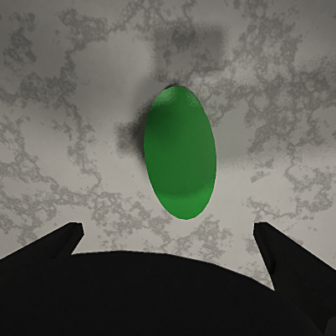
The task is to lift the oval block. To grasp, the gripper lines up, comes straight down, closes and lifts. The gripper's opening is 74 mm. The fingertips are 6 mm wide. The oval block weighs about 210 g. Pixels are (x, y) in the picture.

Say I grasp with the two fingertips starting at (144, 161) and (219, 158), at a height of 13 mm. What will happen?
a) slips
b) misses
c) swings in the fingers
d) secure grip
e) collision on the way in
d
